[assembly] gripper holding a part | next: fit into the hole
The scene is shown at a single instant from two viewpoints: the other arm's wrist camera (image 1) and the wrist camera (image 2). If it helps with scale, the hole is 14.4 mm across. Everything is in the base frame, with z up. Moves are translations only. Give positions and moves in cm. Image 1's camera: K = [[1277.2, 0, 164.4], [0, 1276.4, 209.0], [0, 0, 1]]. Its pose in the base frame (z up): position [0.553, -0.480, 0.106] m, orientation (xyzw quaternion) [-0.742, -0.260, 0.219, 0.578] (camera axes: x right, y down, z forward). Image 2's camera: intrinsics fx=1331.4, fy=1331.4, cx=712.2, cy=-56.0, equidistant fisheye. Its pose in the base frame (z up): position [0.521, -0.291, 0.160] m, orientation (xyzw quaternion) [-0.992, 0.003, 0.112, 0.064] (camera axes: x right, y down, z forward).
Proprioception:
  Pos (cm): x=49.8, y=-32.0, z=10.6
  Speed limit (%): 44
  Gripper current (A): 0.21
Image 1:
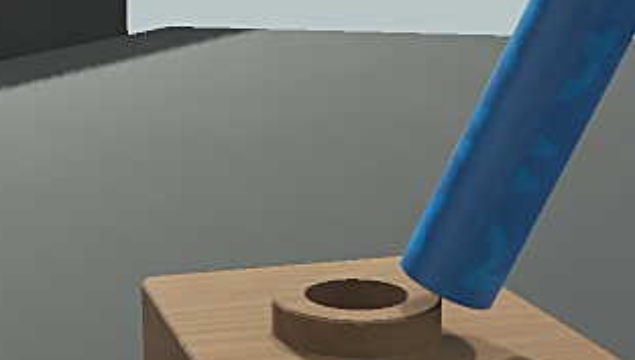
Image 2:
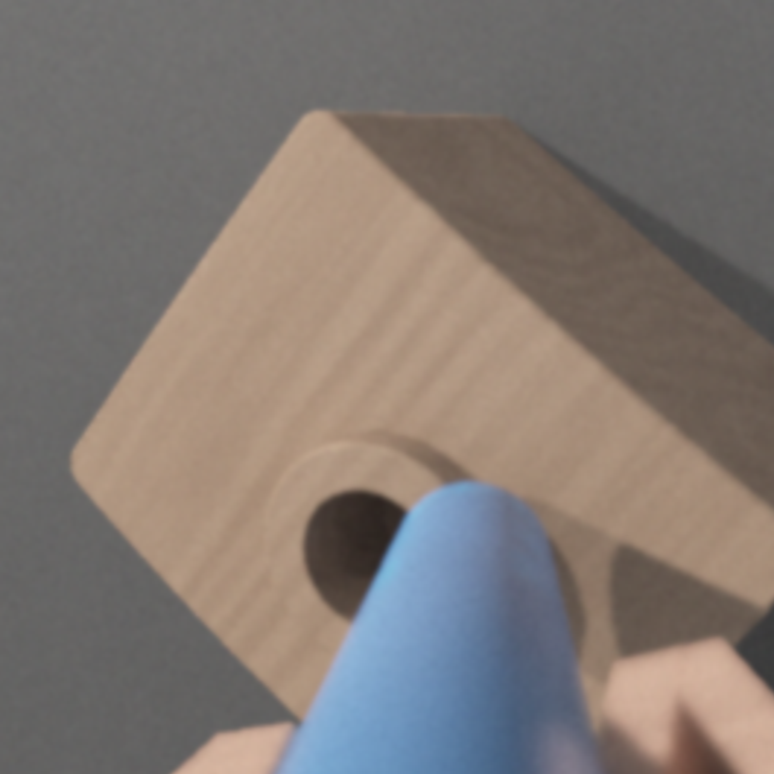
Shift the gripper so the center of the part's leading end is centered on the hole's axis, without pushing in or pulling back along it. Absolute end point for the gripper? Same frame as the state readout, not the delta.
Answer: x=48.6, y=-32.3, z=10.6
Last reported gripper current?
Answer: 0.21 A
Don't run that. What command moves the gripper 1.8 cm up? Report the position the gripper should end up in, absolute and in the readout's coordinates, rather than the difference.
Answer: x=49.8, y=-32.0, z=12.4
